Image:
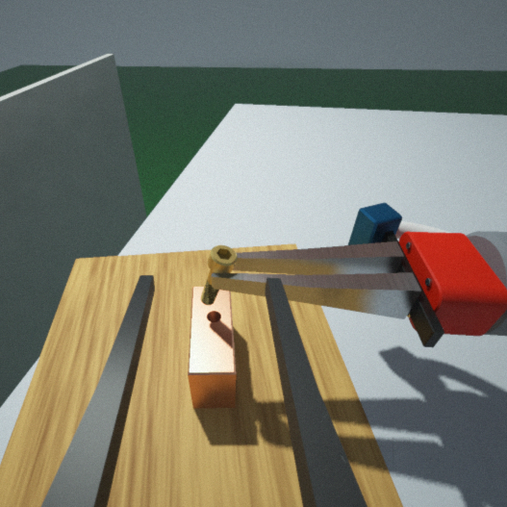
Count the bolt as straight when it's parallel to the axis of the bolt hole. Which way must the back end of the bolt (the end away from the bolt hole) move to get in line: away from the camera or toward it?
Away from the camera
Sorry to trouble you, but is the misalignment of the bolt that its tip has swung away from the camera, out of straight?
Yes
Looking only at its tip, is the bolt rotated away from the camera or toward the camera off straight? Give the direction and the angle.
Away from the camera, 8°
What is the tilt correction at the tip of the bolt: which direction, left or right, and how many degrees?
Right, 14°
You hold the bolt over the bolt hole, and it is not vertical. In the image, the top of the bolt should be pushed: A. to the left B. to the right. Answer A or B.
A
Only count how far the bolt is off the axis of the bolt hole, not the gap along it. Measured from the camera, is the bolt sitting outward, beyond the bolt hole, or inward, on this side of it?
Outward
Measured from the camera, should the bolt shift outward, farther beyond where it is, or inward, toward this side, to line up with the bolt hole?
Inward
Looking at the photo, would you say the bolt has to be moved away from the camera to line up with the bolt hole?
No
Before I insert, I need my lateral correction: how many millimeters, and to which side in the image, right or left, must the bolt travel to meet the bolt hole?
4 mm, right
